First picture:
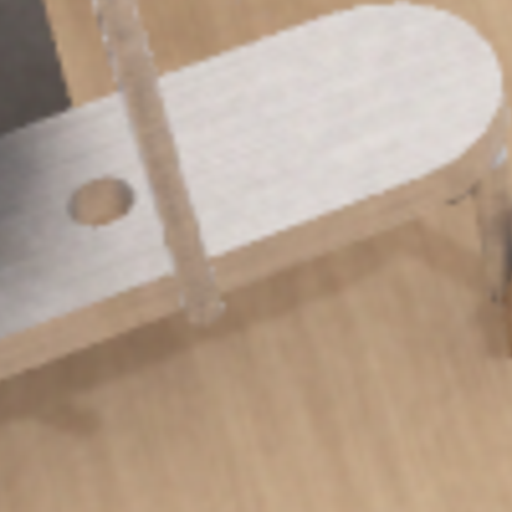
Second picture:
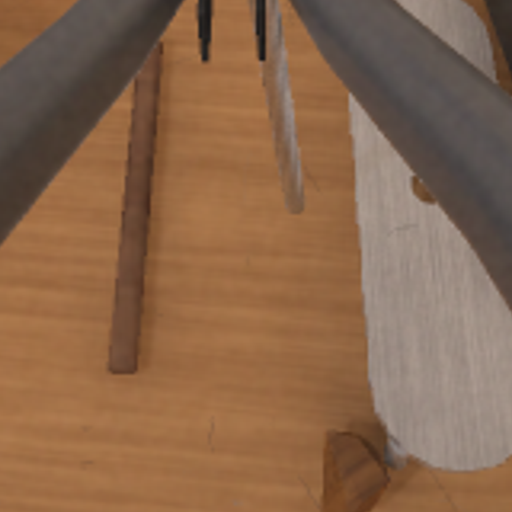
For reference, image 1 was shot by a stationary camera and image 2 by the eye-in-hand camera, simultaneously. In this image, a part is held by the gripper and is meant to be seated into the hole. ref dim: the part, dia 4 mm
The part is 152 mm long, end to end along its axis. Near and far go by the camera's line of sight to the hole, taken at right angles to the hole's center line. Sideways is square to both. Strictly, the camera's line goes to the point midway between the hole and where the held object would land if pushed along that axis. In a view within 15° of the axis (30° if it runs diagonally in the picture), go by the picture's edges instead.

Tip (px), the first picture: [204, 311]
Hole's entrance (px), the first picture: [101, 201]
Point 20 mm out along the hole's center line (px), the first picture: [67, 77]
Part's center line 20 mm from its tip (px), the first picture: [168, 189]
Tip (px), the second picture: [295, 203]
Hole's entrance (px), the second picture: [430, 183]
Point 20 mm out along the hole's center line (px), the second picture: [439, 150]
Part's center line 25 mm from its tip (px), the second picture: [288, 157]
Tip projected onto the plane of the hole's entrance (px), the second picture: [295, 211]
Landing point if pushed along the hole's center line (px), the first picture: [211, 341]
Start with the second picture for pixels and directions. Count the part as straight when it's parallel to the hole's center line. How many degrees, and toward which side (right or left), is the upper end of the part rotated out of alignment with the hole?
2° to the left
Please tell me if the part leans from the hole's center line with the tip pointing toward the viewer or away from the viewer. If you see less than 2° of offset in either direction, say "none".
none
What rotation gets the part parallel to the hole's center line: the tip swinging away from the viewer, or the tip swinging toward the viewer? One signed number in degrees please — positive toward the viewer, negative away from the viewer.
-1
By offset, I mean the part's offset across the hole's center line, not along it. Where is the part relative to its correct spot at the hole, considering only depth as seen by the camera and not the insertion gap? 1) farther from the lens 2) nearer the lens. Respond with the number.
2
